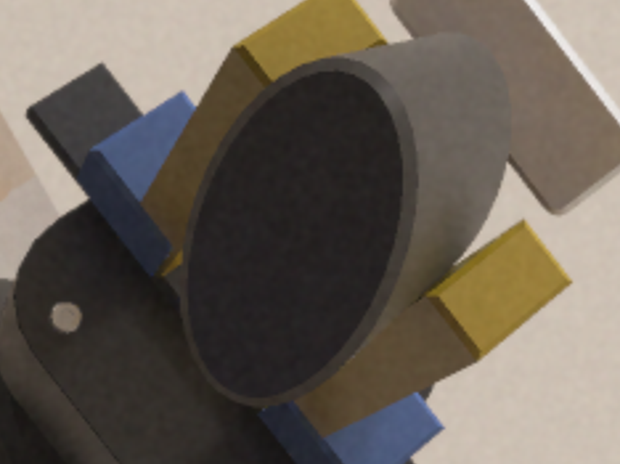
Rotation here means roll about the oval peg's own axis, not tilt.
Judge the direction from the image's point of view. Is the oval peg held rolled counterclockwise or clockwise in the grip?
Counterclockwise
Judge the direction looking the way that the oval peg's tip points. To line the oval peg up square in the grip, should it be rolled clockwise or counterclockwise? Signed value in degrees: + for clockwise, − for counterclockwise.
-31
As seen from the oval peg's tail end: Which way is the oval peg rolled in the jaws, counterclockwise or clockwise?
Clockwise
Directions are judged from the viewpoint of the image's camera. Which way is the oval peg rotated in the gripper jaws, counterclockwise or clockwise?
Counterclockwise
